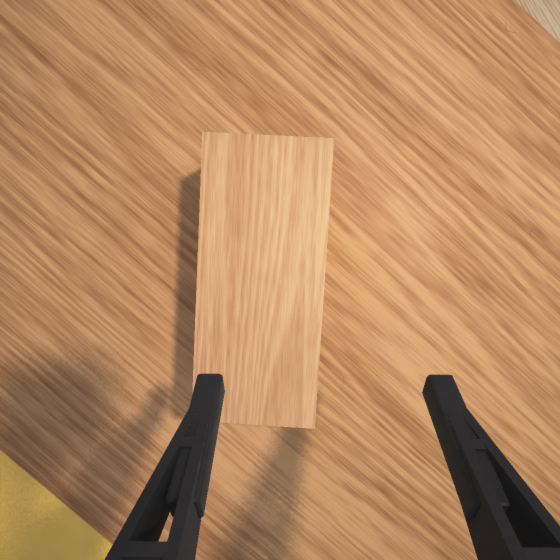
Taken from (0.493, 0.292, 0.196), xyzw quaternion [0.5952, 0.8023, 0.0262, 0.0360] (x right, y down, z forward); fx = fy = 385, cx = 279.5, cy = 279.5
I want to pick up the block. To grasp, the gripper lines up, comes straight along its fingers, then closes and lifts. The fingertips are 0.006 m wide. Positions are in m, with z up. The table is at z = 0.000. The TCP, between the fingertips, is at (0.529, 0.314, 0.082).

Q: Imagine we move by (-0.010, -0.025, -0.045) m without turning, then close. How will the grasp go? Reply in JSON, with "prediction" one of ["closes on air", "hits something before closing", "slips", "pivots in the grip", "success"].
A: {"prediction": "success"}

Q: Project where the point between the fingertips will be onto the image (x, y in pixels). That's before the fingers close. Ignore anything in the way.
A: (265, 306)

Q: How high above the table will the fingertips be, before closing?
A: 0.037 m

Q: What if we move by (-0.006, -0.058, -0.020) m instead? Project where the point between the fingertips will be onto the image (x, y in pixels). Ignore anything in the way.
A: (168, 301)

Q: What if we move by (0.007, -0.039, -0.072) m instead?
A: (231, 323)

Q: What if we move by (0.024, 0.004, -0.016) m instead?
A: (310, 434)

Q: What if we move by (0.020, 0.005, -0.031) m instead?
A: (314, 406)

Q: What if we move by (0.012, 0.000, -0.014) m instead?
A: (309, 400)

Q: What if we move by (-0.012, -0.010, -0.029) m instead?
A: (300, 318)

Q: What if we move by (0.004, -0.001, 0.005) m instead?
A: (317, 400)

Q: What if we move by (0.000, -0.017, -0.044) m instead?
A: (275, 334)
